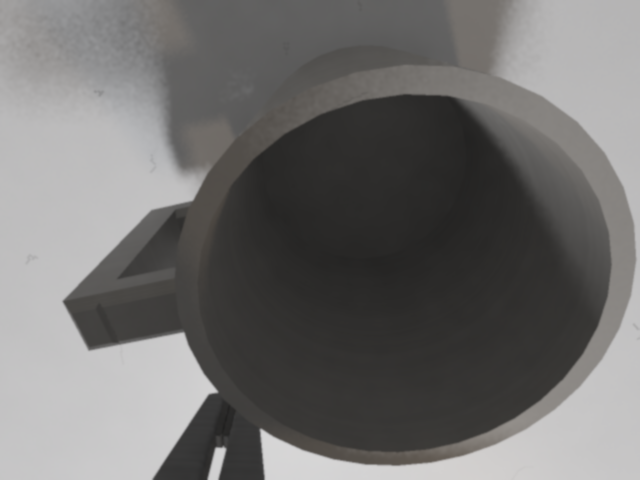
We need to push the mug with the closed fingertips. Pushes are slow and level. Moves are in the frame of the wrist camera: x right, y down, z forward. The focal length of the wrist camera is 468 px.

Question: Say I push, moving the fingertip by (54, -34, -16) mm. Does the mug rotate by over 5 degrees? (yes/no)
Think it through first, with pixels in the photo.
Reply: The push goes from (233, 398) to (430, 288).
In the photo, it goes mostly right.
The center of mass is at (348, 207). Projected to the push's height, it's at (349, 214).
The push's line passes below the center of mass.
Pushing right, below the center of mass, turns it counterclockwise.
Answer: yes

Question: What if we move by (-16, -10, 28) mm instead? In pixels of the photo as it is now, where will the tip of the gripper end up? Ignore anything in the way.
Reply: (203, 343)

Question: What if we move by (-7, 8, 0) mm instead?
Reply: (210, 425)

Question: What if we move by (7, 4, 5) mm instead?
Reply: (259, 407)

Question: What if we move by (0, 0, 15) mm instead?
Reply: (241, 383)

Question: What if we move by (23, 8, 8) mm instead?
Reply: (310, 414)
